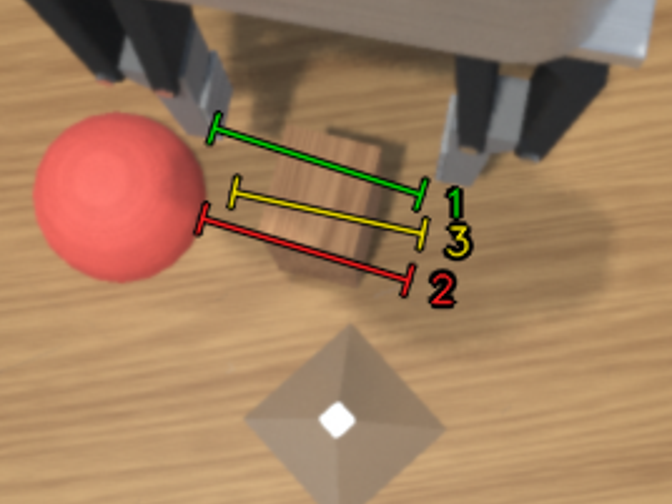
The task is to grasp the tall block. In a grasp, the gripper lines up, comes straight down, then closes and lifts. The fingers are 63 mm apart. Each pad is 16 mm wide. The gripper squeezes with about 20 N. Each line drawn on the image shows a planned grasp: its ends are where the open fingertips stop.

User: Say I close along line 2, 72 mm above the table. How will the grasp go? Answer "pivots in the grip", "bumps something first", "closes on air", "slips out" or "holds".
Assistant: closes on air
